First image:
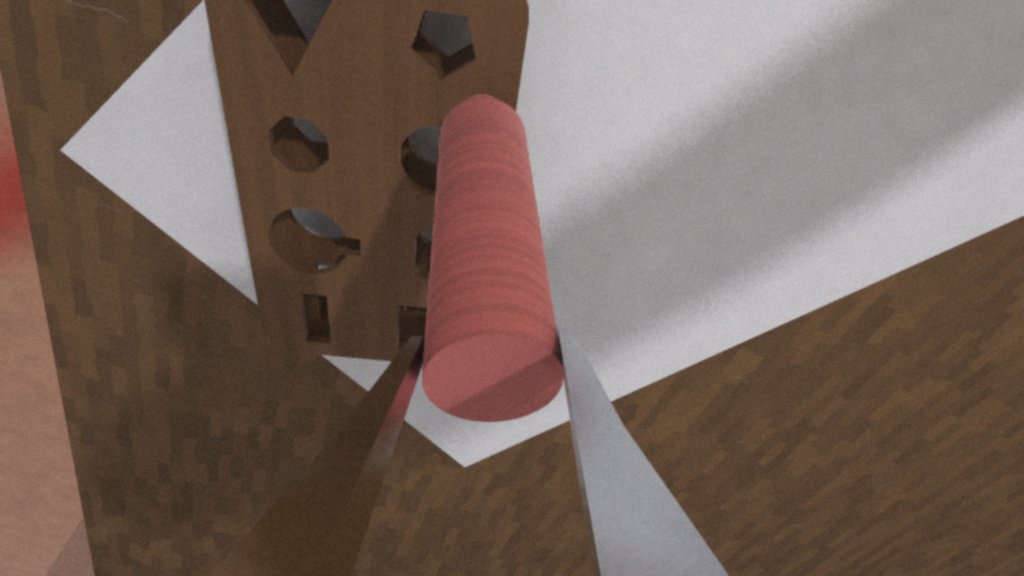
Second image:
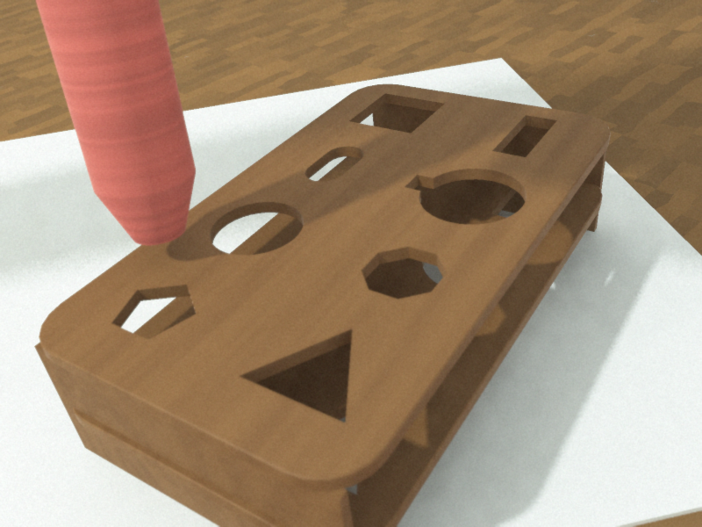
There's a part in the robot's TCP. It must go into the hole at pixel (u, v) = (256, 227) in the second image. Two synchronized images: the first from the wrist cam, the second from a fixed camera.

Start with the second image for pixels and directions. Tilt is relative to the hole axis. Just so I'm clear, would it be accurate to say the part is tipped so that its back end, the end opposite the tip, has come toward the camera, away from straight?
No
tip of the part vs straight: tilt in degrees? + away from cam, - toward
-6°
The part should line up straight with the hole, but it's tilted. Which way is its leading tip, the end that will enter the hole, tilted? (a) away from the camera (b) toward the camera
b
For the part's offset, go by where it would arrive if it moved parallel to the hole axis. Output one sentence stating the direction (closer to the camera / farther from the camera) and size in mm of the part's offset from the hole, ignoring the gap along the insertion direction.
The part is 3.9 mm closer to the camera.
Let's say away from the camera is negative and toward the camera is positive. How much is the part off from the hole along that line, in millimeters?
+3.9 mm
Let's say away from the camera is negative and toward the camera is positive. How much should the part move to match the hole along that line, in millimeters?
-3.9 mm
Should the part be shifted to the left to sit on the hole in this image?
No
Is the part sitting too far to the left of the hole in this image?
Yes
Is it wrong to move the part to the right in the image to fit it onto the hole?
No
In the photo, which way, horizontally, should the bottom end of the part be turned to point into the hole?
Right
